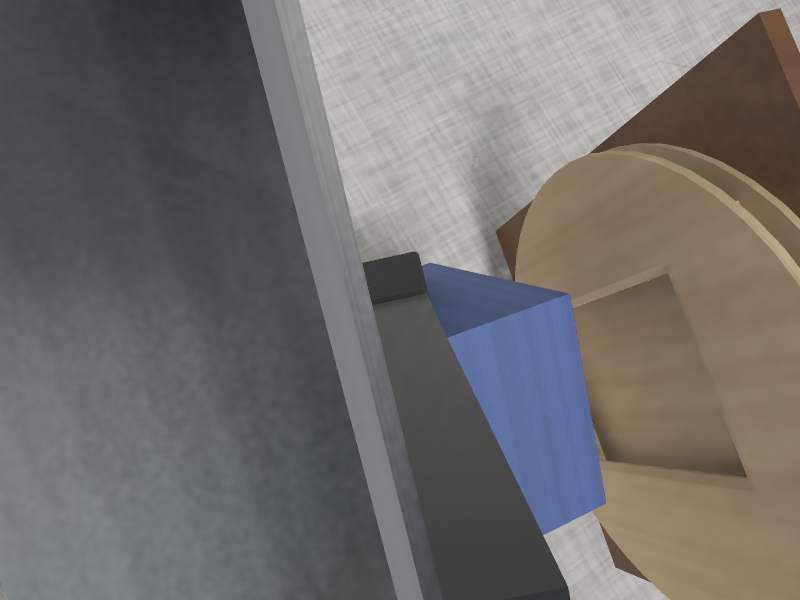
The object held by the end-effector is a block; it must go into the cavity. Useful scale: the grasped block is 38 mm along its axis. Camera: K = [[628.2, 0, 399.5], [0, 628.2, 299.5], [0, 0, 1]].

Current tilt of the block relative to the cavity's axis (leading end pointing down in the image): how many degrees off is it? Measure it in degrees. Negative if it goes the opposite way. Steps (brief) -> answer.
Leading end at (506, 363)
10 mm back along its center line: (466, 379)
If it were straight, that would be at (465, 378)
The difference has a component of 1.9 px down in the image
At about 4.7 px/mm, that's 1.9 / 4.7 = 0.4 mm
Its back end leans asin(0.4 / 10) = 2° that way, so its leading end points up in the image
Answer: -2
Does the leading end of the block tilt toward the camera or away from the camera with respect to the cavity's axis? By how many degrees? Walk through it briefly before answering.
If it were straight, the block would be seen about 68° from end-on
It's seen about 65° from end-on
Its back end leans 68 - 65 = 3° toward the camera, so its leading end points away from the camera
Answer: 3° away
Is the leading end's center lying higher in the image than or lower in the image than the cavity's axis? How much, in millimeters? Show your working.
Leading end at (506, 363), cavity at (622, 383)
Gap along the axis ≈ 29.3 mm
Pushed straight in, it lands at (618, 325)
Its miss has a component of 56.5 px up in the image
Scale that way ≈ 4.34 px/mm
Offset = 56.5 / 4.34 = 13.0 mm
Answer: 13.0 mm higher
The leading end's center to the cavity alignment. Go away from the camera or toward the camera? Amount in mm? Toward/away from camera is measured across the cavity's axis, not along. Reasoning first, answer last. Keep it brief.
Leading end at (506, 363), cavity at (622, 383)
Gap along the axis ≈ 29.3 mm
Pushed straight in, it lands at (618, 325)
Its miss has a component of 19.1 px toward the camera
Scale that way ≈ 2.29 px/mm
Offset = 19.1 / 2.29 = 8.3 mm
Answer: 8.3 mm away
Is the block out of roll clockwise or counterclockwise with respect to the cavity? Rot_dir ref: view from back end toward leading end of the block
clockwise
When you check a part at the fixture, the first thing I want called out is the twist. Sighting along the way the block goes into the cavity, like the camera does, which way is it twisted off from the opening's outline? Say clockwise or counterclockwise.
clockwise
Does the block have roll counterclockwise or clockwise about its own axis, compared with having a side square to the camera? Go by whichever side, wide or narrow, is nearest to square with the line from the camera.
clockwise
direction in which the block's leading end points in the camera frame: [0.90, -0.30, 0.31]
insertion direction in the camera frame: [0.93, -0.28, 0.25]
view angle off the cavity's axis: 60°
